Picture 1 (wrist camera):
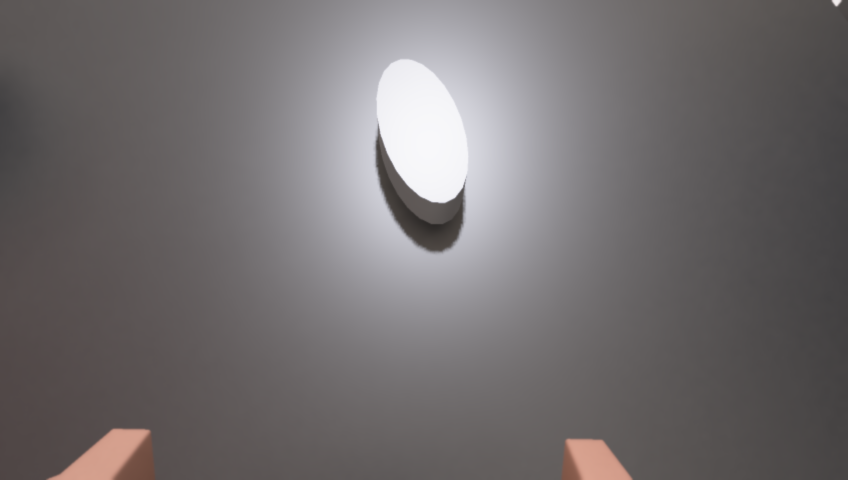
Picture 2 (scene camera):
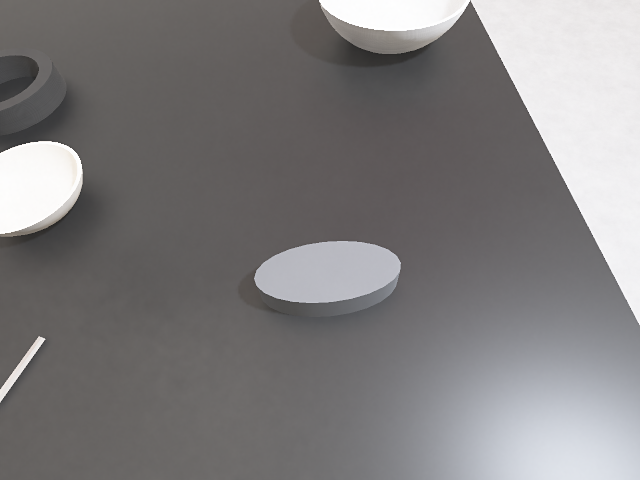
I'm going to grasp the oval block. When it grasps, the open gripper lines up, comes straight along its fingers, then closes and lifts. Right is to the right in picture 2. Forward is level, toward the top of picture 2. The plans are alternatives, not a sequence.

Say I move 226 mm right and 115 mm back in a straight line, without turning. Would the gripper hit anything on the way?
No

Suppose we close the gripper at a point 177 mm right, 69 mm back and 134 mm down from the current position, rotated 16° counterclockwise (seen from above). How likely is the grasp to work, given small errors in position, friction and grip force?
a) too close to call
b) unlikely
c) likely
b

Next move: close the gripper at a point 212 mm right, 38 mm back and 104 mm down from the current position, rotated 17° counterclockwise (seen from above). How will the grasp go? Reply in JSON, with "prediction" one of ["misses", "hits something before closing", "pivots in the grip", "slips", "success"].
{"prediction": "misses"}

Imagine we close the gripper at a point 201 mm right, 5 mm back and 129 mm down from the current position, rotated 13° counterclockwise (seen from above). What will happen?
A finger hits the oval block on the way in.

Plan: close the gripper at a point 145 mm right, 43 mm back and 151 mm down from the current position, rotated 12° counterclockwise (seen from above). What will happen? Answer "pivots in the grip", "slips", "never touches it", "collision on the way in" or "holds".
collision on the way in

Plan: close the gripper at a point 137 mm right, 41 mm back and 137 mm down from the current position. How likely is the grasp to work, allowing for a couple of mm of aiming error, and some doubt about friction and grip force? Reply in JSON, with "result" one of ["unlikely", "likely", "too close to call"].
{"result": "too close to call"}

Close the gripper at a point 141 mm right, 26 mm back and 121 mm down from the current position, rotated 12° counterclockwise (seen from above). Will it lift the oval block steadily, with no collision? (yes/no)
no

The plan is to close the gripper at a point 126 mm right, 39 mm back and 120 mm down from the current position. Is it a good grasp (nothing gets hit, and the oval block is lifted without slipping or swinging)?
No

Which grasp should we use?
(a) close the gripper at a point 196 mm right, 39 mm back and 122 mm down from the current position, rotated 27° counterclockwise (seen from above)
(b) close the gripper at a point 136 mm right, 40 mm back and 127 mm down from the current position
(a)
